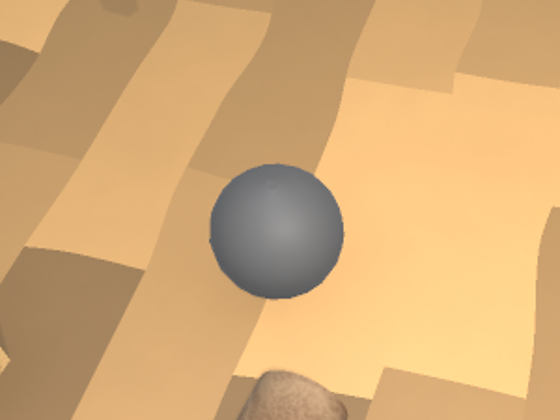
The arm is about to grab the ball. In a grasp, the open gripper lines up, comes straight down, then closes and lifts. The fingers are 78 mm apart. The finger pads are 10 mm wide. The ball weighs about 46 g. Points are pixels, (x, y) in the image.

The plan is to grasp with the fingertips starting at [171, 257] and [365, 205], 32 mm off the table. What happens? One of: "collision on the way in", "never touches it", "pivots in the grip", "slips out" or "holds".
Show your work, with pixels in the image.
Way in: clear.
The fingers overlap it by 21 mm from their tips.
Width at the pads: 50 mm
Once gripped, the pads press on it about 10° from head-on.
Weight: about 46 g
Center of mass: [277, 232], 3 mm horizontally from the middle of where it's gripped
The pads can hold that.
Answer: holds
